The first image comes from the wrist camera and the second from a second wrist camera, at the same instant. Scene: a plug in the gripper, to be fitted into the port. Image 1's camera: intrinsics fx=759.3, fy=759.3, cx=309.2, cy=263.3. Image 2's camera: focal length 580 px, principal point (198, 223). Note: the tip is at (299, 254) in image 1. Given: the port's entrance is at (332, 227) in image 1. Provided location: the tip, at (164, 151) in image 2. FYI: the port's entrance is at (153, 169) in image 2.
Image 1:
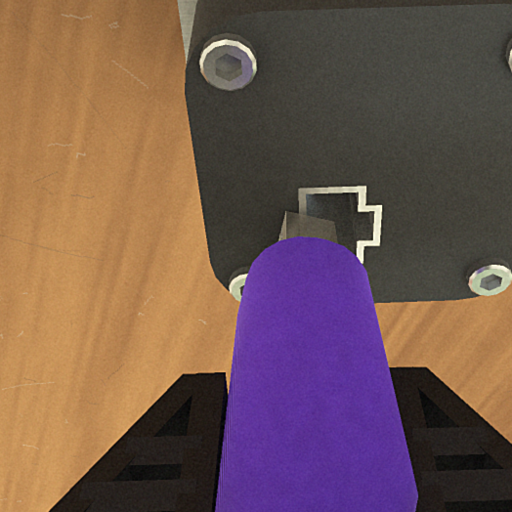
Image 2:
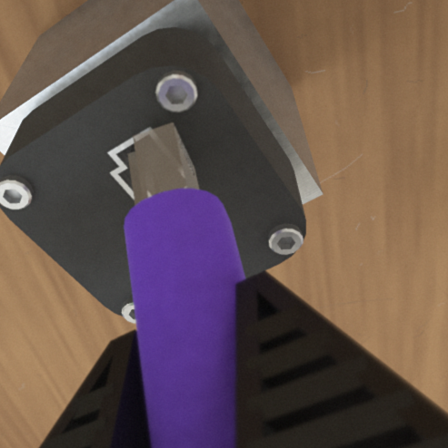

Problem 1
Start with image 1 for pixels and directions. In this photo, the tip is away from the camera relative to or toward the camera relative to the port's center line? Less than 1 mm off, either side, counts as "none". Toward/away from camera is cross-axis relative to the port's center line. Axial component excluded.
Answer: away
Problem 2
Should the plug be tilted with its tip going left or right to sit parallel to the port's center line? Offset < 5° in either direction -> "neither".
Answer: neither
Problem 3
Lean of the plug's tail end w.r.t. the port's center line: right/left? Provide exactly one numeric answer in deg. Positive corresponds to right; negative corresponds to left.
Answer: 1
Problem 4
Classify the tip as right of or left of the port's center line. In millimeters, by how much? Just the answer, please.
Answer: left, 4.6 mm
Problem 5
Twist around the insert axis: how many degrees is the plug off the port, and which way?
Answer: 16°, clockwise
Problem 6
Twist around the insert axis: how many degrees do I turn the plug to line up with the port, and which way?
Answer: 16°, counterclockwise
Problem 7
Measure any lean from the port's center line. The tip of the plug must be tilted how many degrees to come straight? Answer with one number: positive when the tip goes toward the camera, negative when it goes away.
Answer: +19°
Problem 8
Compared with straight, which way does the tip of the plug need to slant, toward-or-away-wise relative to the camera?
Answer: Toward the camera
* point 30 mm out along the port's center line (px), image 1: (347, 411)
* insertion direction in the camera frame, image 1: [-0.03, -0.69, 0.72]
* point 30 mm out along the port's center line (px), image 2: (139, 295)
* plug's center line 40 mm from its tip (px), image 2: (210, 388)
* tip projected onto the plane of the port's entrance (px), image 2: (165, 144)
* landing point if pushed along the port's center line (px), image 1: (299, 243)
